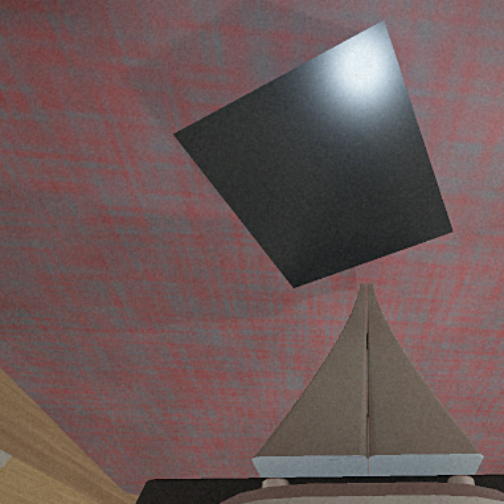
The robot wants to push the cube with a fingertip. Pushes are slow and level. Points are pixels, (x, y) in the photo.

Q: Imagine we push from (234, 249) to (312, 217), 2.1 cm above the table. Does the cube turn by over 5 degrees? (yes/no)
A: yes
